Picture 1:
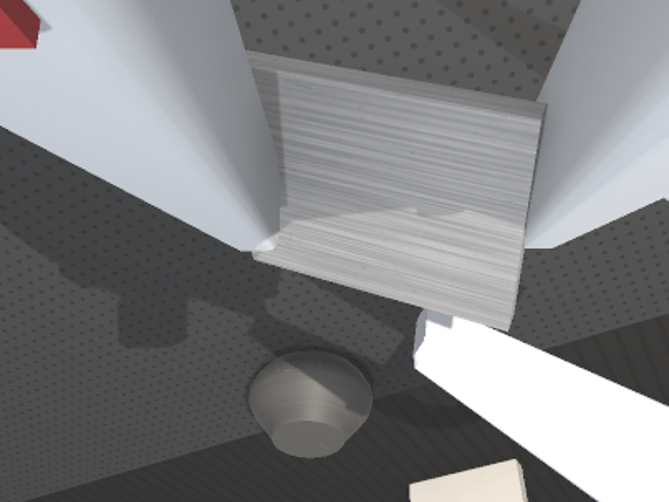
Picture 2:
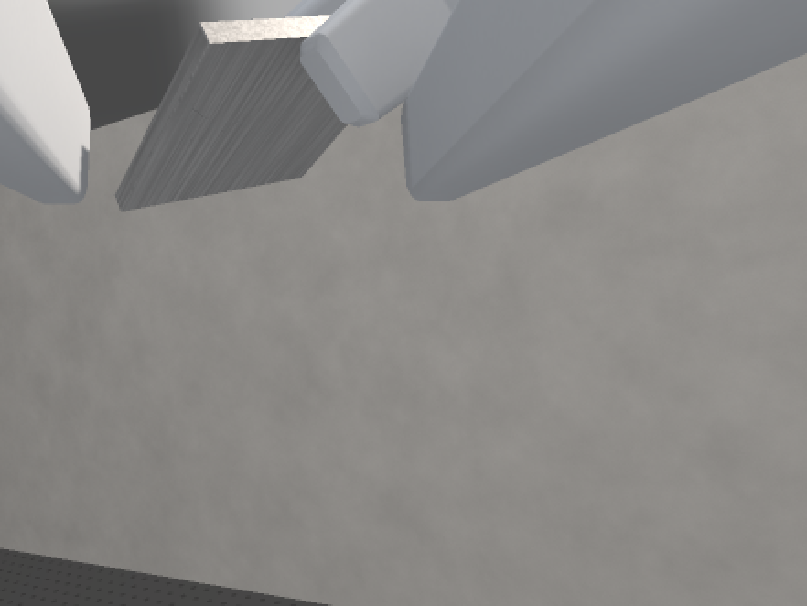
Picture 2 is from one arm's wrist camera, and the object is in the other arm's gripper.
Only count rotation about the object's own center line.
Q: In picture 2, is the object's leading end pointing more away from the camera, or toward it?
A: toward
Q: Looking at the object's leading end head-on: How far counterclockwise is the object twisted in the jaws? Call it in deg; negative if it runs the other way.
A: 22
